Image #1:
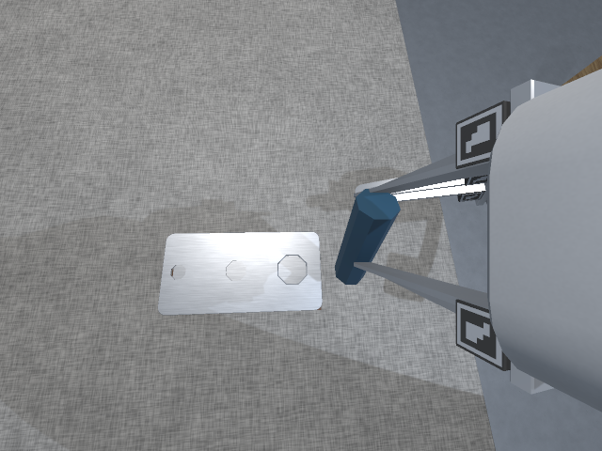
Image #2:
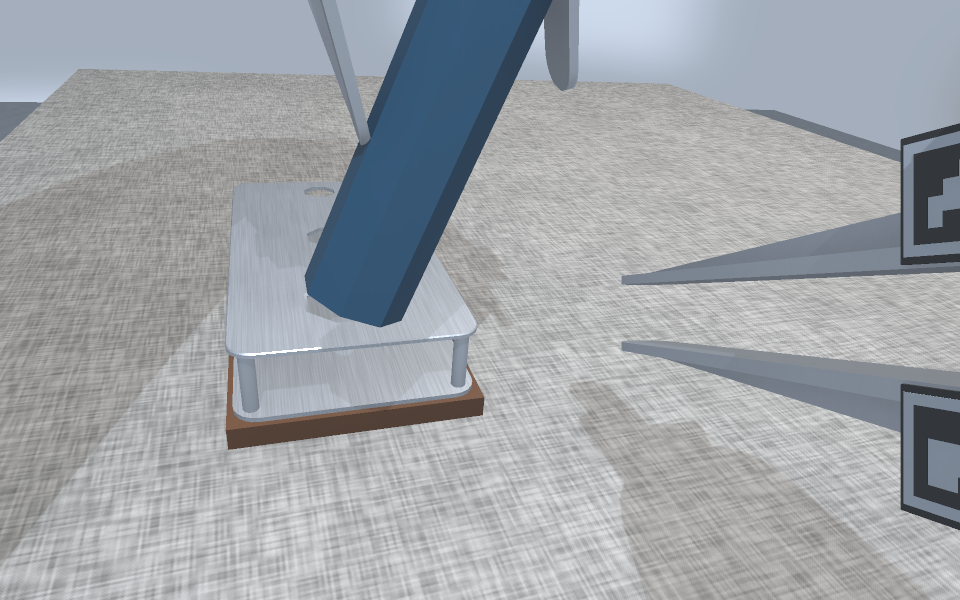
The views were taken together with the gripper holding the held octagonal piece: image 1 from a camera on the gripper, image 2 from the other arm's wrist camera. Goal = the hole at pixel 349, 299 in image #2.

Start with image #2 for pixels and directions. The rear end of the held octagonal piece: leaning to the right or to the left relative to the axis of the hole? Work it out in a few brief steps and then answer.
Tip at (353, 298)
50 mm back along its center line: (434, 113)
If it were straight, that would be at (350, 95)
The difference has a component of 85.1 px to the right
At about 4.53 px/mm, that's 85.1 / 4.53 = 18.8 mm
Its rear end leans asin(18.8 / 50) = 22° that way, so its tip points to the left
So: Right

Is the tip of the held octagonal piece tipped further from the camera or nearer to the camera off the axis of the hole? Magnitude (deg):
4 degrees nearer

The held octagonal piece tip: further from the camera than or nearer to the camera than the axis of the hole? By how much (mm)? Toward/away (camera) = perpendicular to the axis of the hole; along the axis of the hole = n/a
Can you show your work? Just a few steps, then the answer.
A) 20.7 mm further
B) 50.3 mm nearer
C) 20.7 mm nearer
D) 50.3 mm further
Tip at (353, 298), hole at (349, 299)
Gap along the axis ≈ 27.4 mm
Pushed straight in, it lands at (354, 386)
Its miss has a component of 86.5 px nearer to the camera
Scale that way ≈ 1.72 px/mm
Offset = 86.5 / 1.72 = 50.3 mm
So: B

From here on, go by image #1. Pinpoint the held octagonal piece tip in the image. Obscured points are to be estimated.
(348, 271)

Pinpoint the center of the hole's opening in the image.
(292, 269)

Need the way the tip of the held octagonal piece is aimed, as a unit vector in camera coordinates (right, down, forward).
[-0.03, 0.61, 0.79]

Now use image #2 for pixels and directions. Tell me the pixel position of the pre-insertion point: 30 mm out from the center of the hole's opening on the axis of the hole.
(348, 216)

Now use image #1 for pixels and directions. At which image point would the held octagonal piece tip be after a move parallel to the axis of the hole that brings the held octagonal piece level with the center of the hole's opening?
(342, 273)

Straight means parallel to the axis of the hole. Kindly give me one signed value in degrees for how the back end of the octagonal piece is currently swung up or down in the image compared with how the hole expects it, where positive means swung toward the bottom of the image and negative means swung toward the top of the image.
-22°

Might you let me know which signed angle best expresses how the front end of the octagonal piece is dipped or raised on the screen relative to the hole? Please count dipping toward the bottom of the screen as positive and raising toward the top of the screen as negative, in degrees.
+22°
